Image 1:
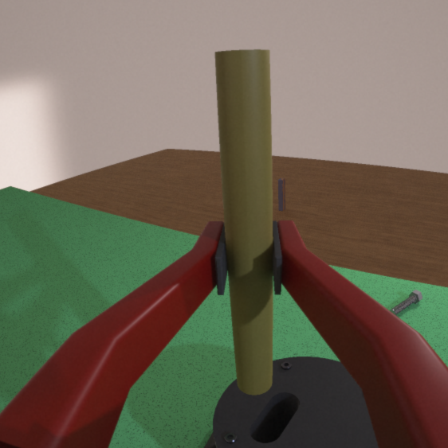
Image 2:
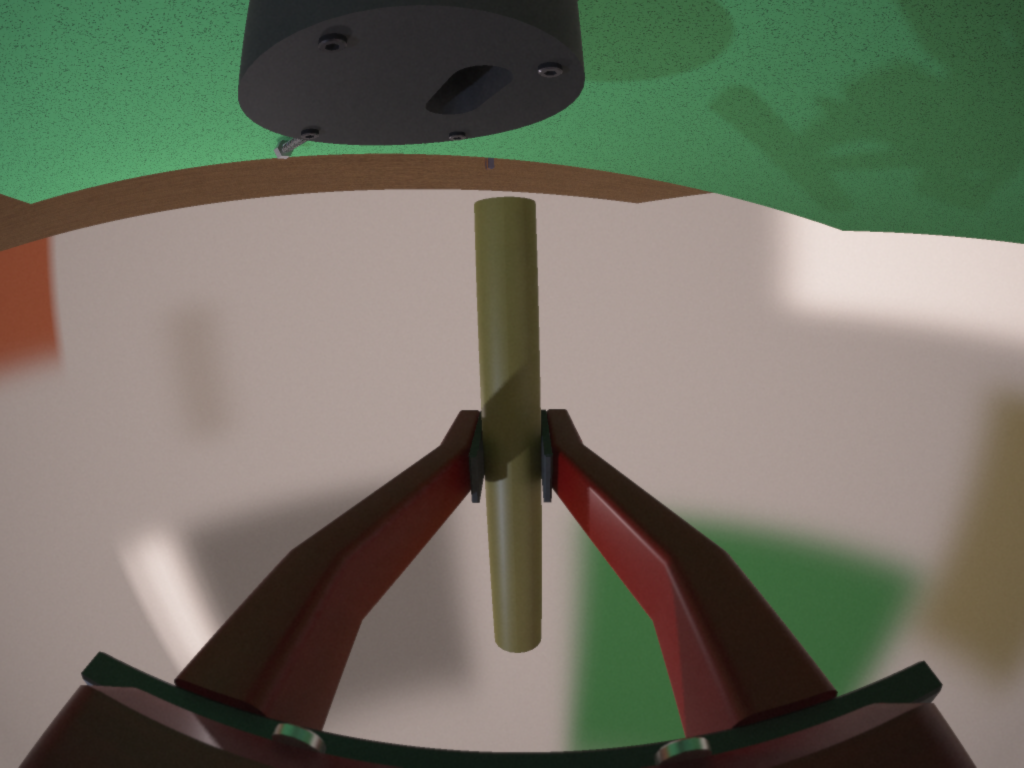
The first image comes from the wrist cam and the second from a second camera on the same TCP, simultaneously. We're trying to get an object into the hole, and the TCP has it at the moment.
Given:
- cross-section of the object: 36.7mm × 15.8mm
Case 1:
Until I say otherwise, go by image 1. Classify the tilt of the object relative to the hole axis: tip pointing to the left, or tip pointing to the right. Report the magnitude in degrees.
Left, 1°

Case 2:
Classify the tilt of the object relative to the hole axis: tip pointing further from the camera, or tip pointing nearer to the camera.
Further

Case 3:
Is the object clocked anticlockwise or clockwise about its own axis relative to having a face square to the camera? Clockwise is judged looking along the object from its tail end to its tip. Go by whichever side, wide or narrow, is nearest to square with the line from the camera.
Clockwise

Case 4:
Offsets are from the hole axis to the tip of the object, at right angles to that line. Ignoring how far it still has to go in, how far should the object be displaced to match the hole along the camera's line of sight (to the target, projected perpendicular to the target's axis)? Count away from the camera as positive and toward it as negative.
-5.8 mm

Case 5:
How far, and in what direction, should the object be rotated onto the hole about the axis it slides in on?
30 degrees clockwise

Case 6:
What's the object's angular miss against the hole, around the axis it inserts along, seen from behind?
30 degrees counterclockwise
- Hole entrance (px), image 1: (275, 416)
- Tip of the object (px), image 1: (254, 365)
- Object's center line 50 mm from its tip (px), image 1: (251, 279)
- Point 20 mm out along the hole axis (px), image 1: (275, 393)
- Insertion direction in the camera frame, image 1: [0.04, 0.95, 0.32]
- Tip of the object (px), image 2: (506, 210)
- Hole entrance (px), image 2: (466, 92)
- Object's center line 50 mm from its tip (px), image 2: (511, 386)
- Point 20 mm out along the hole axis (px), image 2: (468, 158)
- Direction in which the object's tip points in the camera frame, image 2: [-0.03, -0.98, -0.19]
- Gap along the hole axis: 34.7 mm
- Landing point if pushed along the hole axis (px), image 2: (501, 97)
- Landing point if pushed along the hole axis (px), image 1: (257, 408)
